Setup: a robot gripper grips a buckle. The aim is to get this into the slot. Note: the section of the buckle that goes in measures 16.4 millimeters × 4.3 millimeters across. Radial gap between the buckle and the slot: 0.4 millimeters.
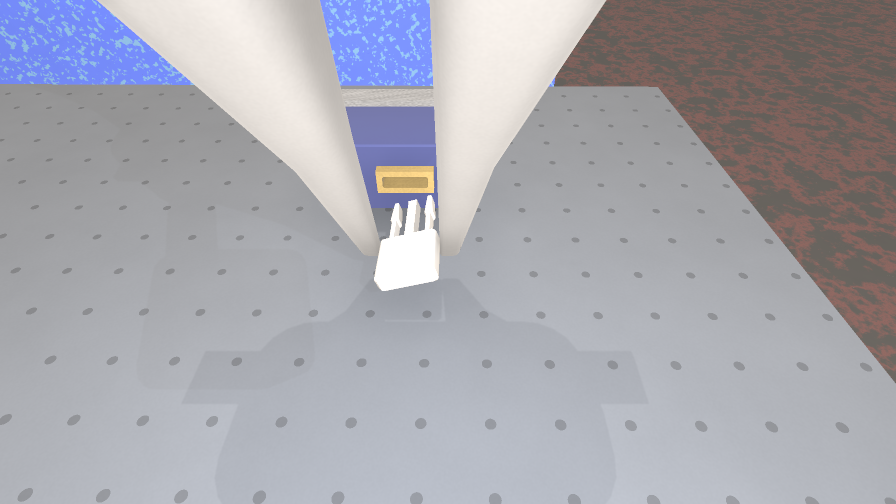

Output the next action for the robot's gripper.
Turn the buckle 17° clockwise, as seen from its tail end. Shift the buckle 4.4 mm left and 7.5 mm closer to the camera. Then slide it straight in.
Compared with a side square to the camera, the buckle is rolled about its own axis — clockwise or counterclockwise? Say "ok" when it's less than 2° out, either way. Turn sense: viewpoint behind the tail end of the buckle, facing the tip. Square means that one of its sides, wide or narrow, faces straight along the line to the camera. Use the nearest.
Counterclockwise
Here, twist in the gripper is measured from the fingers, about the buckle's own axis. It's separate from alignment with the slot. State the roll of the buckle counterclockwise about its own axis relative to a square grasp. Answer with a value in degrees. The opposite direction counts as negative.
17
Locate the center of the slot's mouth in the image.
[405, 182]
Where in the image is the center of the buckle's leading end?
[414, 203]
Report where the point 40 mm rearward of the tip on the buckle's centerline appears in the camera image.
[405, 279]
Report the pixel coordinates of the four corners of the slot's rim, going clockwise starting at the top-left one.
[381, 176], [427, 176], [428, 188], [383, 188]
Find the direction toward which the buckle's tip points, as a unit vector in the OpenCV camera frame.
[0.02, -0.68, 0.73]
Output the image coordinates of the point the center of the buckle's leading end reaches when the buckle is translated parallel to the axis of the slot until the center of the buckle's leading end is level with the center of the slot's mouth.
[415, 199]
